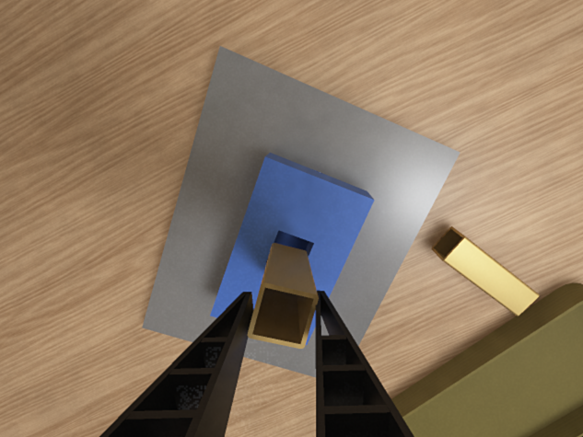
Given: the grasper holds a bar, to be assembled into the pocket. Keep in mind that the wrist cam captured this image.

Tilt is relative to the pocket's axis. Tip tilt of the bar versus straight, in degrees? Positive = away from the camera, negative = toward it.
+11°
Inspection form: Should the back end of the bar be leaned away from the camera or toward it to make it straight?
The back end should be leaned 11° away from the camera.
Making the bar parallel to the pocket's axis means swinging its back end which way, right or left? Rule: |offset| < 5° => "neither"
neither
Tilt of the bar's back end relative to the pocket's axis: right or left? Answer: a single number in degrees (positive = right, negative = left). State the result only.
2
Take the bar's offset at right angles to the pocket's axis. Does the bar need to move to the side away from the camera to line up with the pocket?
No
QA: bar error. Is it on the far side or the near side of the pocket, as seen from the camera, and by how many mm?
Far side, 5.6 mm
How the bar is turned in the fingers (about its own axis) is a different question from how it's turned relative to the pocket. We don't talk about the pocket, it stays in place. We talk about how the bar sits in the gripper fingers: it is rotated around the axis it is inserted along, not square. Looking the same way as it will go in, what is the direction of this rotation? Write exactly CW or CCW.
CW
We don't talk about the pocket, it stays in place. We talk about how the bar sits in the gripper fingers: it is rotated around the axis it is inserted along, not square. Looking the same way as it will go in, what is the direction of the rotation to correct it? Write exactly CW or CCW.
CCW
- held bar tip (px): (285, 263)
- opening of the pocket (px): (290, 252)
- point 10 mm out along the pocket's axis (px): (288, 260)
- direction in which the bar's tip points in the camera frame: [-0.11, -0.13, 0.99]
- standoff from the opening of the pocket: 3.1 mm
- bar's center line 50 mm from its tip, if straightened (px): (276, 318)
